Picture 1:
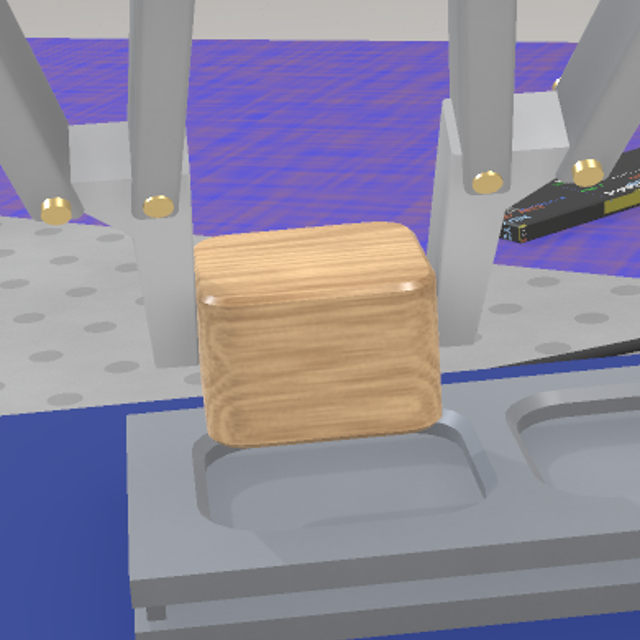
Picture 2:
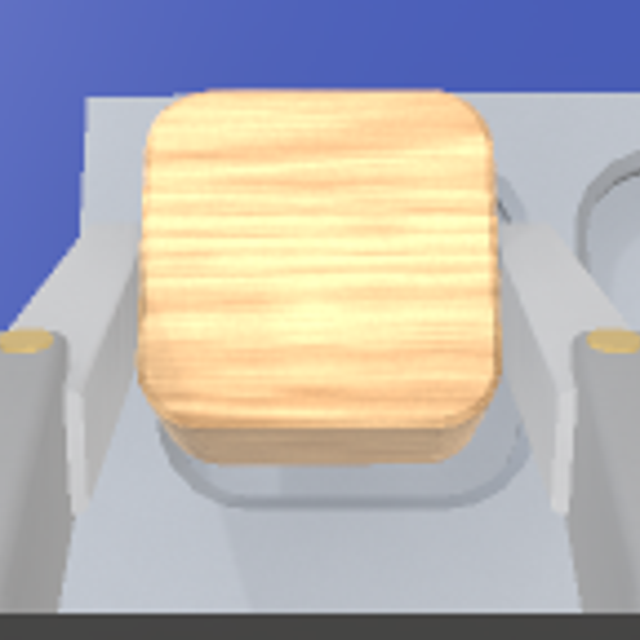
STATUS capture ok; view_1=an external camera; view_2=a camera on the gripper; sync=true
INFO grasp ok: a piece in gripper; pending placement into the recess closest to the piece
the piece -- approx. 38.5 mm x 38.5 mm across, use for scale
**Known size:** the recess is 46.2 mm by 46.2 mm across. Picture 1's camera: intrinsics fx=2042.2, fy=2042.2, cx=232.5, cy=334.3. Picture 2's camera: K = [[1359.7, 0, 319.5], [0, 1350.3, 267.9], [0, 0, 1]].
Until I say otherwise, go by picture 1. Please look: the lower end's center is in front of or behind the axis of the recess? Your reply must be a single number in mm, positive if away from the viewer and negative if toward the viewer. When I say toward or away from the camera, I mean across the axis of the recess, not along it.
-2

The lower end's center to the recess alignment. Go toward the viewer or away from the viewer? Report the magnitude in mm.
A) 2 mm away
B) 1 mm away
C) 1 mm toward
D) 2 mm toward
A

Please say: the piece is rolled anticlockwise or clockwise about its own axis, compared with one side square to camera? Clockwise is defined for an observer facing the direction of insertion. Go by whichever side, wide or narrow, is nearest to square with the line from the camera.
Anticlockwise

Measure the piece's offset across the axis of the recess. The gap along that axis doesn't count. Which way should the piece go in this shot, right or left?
It should go right.

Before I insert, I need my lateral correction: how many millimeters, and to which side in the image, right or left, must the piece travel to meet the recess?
3 mm, right
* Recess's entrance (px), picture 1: [339, 463]
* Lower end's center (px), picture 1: [318, 401]
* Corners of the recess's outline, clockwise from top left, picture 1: [200, 428], [451, 404], [496, 503], [212, 531]
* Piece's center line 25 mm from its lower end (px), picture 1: [308, 260]
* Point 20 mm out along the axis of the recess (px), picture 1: [332, 354]
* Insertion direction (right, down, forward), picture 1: [0.08, 0.94, 0.32]
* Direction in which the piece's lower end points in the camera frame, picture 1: [0.08, 0.94, 0.32]
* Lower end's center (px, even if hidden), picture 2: [322, 313]
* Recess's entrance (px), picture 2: [346, 322]
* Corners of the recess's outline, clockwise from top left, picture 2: [180, 164], [512, 161], [527, 493], [169, 494]
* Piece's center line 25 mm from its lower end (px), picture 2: [318, 251]
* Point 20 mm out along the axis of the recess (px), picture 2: [346, 279]
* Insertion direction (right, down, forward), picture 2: [0.02, 0.30, 0.95]
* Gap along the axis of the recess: 13 mm
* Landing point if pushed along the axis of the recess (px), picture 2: [324, 338]
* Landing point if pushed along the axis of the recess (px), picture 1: [323, 470]

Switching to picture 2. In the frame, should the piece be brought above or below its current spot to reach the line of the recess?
Above
